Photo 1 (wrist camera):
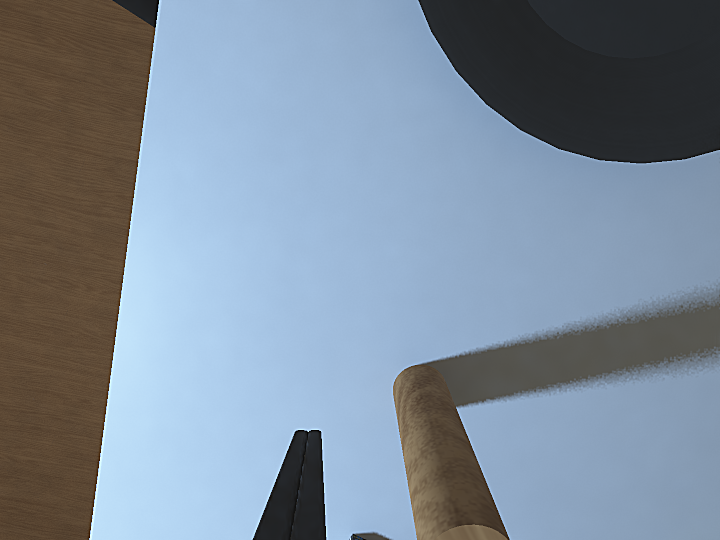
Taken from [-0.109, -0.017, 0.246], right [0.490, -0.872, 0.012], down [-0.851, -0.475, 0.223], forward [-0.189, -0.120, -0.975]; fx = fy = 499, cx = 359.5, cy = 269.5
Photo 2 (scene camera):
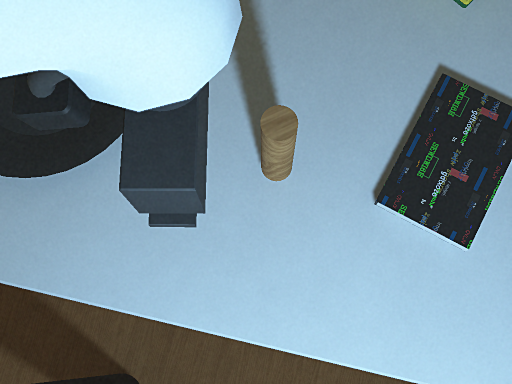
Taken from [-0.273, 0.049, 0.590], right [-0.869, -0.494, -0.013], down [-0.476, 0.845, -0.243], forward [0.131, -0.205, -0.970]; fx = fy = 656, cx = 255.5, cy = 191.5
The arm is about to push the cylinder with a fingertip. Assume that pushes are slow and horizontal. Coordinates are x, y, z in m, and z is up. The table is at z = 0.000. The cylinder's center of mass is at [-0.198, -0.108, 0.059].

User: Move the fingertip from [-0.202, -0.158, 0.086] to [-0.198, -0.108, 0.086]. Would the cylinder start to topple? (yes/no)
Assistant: yes
